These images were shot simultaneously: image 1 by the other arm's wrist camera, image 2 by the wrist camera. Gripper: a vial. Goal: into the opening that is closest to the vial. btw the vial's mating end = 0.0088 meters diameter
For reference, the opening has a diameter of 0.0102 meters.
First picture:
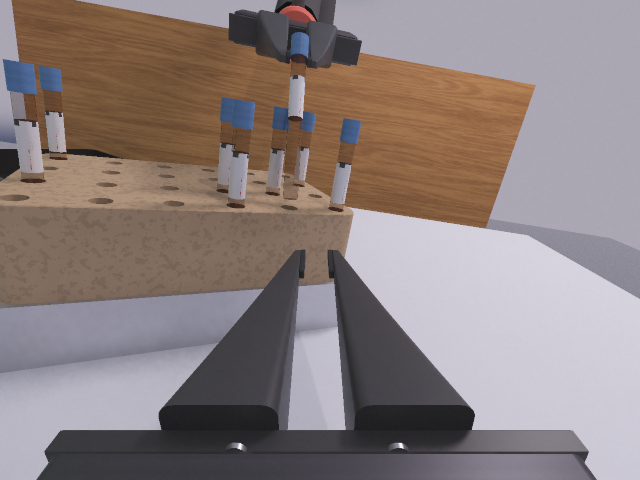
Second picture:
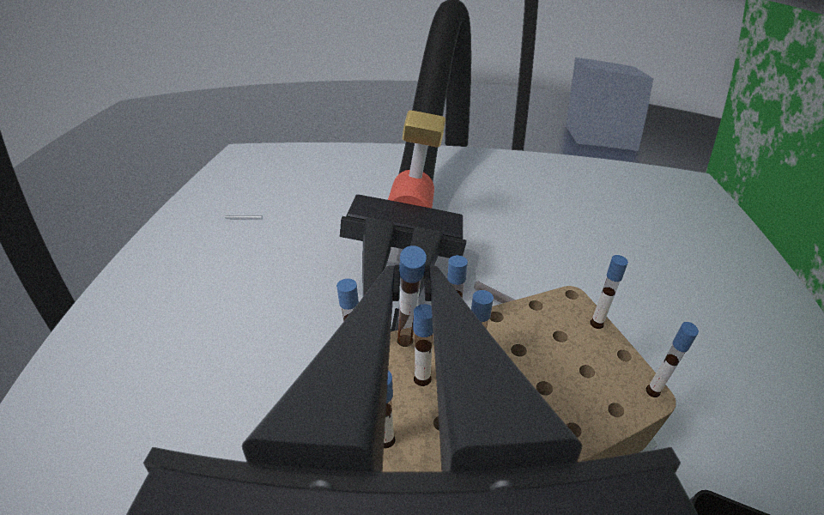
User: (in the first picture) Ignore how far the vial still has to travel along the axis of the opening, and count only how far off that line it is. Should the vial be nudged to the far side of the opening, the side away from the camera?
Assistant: No
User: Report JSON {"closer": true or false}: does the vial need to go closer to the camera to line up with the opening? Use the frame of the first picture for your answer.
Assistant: {"closer": true}
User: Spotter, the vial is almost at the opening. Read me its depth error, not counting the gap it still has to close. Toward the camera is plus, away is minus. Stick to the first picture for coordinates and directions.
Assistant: -3 mm
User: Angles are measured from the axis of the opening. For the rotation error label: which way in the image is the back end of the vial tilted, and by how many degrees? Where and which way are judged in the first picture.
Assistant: Left, 4°
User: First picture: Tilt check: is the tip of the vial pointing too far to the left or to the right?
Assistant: right
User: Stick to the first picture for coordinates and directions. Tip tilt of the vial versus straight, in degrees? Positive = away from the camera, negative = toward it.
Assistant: -22°
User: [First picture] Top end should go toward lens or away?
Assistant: toward
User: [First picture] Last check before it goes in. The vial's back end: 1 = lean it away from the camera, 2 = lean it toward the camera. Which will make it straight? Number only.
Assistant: 2
